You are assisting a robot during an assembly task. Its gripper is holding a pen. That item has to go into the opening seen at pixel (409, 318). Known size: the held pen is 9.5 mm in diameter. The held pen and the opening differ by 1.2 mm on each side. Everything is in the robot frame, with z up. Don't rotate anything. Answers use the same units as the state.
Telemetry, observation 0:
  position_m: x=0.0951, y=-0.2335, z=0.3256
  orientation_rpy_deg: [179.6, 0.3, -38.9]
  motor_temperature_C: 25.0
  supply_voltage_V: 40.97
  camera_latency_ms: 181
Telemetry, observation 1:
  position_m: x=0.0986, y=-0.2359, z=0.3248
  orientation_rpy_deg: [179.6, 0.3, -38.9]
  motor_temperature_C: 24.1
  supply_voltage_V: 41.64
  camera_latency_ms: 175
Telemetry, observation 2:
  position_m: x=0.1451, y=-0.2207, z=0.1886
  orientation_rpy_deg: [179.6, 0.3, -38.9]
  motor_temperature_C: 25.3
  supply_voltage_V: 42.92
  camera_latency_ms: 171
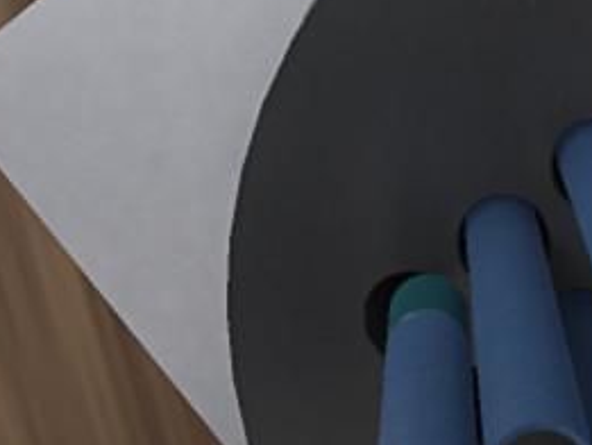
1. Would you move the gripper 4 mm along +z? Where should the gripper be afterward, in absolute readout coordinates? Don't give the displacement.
x=0.1451, y=-0.2207, z=0.1926
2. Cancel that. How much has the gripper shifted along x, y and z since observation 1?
x=0.0465, y=0.0152, z=-0.1362
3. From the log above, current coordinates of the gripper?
x=0.1451, y=-0.2207, z=0.1886
